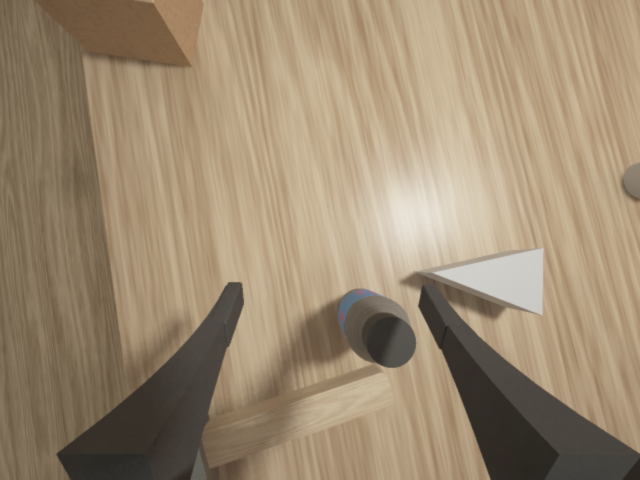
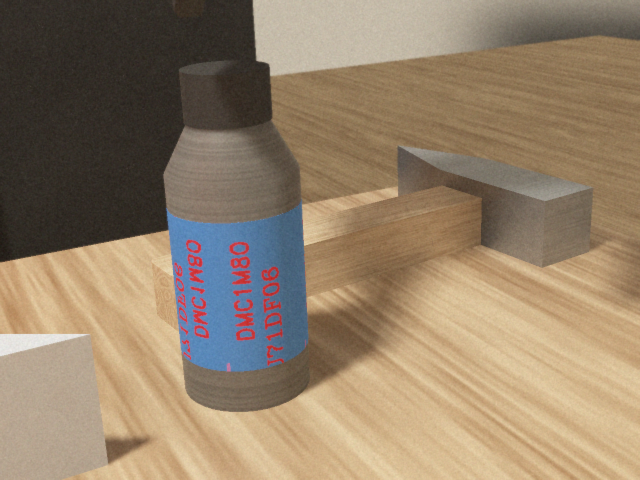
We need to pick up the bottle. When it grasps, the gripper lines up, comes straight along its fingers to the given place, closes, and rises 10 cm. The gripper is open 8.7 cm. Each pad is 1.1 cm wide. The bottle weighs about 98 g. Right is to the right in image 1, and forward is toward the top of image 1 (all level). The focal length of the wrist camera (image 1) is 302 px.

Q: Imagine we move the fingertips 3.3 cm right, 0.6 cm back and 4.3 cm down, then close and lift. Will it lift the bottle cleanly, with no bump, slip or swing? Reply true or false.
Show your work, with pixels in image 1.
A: Open fingertips: (311, 296) and (447, 298)
Their height above the table: 8.7 cm
Way in: clear.
The fingers overlap it by 2.8 cm from their tips.
Width at the pads: 2.6 cm
Once gripped, the pads press on it about 10° from head-on.
Weight: about 98 g
Center of mass: (370, 321)
The pads can hold that.
Answer: true

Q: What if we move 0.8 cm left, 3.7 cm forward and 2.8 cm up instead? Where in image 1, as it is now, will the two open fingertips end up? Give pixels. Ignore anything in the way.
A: (210, 207) and (421, 211)
